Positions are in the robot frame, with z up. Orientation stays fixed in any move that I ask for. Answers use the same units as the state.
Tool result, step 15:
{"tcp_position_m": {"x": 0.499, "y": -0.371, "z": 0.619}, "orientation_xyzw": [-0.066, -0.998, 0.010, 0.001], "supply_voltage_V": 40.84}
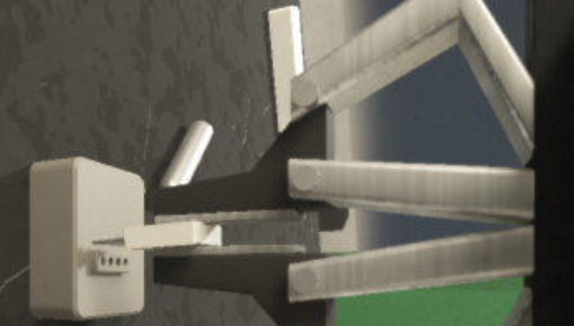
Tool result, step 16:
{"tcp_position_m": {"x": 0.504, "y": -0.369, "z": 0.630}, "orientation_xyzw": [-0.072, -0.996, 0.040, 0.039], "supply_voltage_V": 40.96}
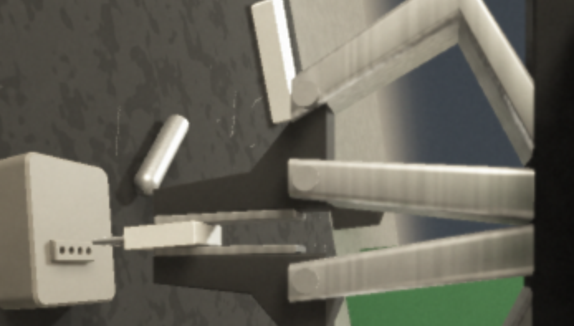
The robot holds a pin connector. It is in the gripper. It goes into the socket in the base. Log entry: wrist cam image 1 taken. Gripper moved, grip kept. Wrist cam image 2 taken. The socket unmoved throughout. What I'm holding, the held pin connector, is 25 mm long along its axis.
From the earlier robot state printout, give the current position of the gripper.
{"x": 0.504, "y": -0.369, "z": 0.630}

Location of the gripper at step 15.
{"x": 0.499, "y": -0.371, "z": 0.619}
